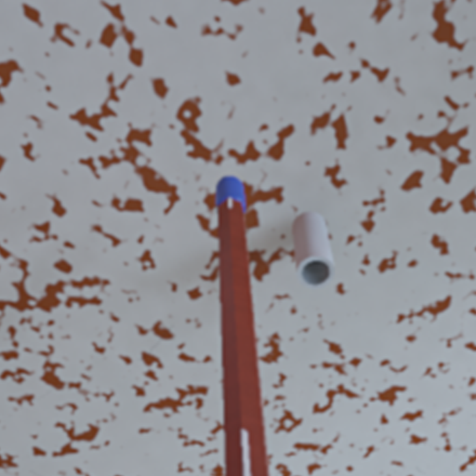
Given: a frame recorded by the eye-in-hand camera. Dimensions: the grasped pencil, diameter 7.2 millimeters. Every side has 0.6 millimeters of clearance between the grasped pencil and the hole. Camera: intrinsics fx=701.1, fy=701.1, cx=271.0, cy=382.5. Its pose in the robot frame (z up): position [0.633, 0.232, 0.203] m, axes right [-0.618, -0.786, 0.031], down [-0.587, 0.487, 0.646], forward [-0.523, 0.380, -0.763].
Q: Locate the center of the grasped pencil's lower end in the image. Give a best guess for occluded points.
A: (229, 187)
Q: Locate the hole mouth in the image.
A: (315, 272)
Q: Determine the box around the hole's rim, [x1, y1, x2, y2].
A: [301, 260, 330, 285]
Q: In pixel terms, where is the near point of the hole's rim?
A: (315, 260)
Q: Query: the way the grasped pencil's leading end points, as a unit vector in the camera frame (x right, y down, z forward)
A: [-0.07, -0.62, 0.78]
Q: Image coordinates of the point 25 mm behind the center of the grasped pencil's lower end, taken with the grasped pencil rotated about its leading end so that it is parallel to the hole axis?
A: (227, 233)
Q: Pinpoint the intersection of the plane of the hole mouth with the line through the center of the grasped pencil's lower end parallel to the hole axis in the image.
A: (229, 183)
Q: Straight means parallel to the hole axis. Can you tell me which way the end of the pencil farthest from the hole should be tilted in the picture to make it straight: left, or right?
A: Left
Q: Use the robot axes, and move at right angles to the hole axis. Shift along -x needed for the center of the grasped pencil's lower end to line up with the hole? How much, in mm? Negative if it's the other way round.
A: 36.4
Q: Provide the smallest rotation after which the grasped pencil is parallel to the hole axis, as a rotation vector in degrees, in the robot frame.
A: [-3, 0, 0]
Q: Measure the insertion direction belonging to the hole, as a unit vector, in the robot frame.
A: [0.00, 0.00, -1.00]
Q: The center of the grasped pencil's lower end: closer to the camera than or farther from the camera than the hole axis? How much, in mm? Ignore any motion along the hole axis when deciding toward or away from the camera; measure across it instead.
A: 29.1 mm closer
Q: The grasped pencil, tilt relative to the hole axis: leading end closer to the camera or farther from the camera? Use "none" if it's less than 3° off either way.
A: none
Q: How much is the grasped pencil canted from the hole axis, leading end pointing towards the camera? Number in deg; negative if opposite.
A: -1
